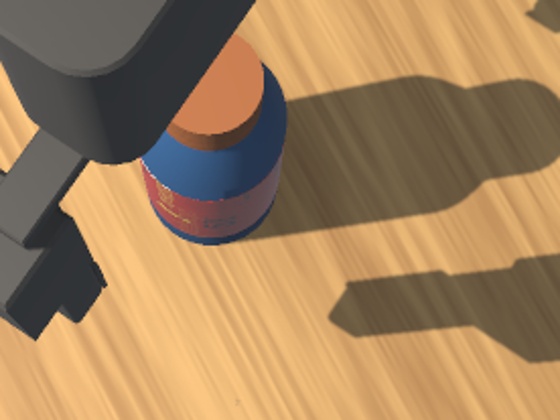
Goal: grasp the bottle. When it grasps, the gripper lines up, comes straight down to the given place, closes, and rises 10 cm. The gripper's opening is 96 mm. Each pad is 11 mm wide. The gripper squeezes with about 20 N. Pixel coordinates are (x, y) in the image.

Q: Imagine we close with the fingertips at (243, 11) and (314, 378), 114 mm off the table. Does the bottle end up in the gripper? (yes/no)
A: no
